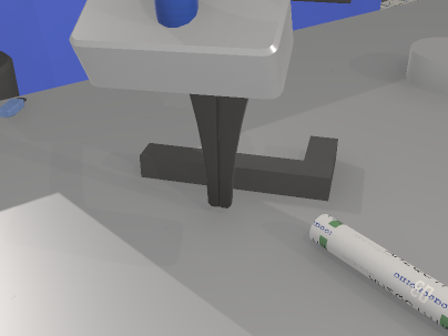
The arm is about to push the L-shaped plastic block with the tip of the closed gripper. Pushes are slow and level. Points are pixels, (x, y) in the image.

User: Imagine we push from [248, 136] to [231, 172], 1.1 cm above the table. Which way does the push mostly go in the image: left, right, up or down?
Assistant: down

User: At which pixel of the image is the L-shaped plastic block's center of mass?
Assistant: [254, 168]

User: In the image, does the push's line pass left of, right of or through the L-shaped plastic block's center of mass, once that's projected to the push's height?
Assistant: Left of it

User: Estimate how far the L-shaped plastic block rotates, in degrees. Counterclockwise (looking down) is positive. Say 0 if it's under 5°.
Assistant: 16
